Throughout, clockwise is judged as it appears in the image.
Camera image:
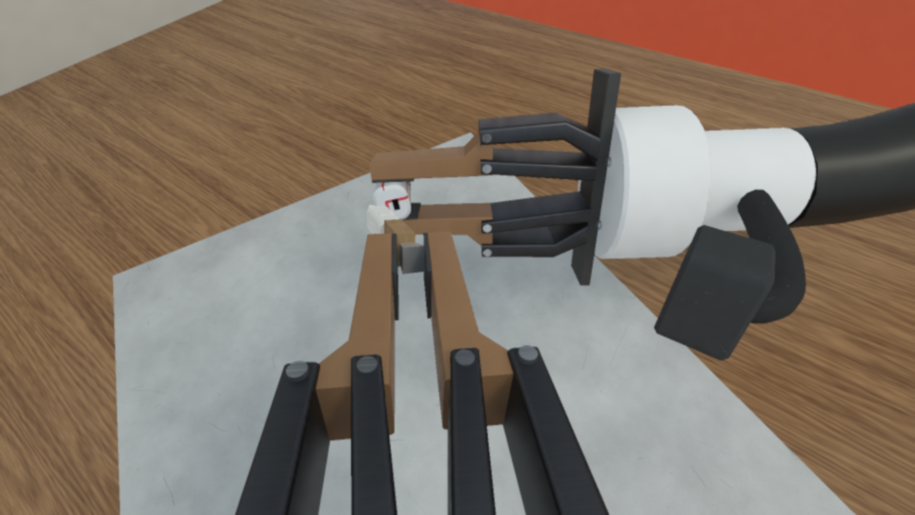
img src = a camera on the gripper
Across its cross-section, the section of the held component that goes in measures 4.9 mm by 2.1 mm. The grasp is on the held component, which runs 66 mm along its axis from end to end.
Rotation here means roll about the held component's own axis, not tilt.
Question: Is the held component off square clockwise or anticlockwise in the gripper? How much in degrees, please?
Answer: 3.5° clockwise
